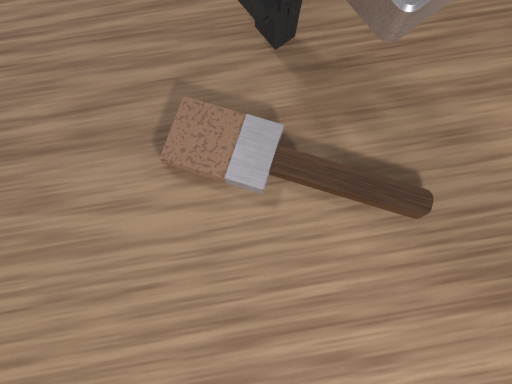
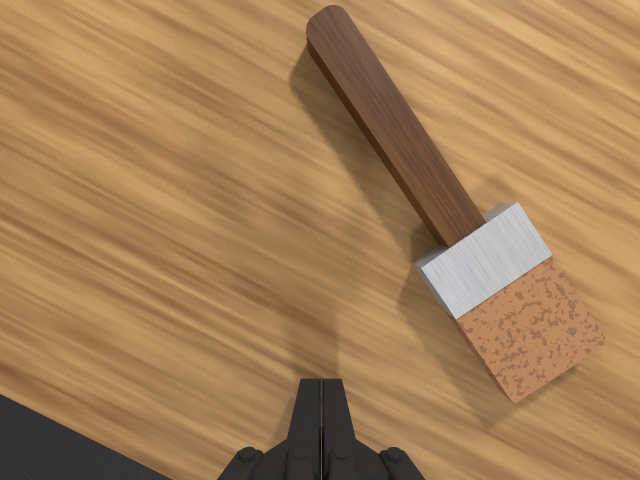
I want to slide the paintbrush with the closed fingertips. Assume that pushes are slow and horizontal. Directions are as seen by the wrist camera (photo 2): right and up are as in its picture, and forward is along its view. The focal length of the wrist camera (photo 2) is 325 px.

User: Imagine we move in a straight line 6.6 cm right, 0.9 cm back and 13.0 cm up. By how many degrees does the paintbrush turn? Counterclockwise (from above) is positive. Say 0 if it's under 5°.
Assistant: -29
